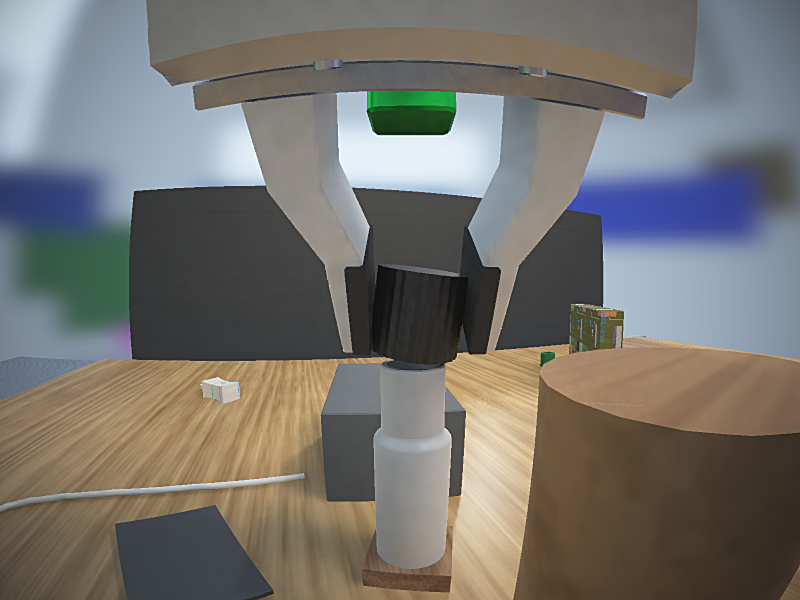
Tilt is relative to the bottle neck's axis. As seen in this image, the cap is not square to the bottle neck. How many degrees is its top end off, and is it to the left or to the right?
7.5 degrees, to the right
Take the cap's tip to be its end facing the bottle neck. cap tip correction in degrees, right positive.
7.5
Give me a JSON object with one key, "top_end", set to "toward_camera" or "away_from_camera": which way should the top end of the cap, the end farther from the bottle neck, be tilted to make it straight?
{"top_end": "away_from_camera"}
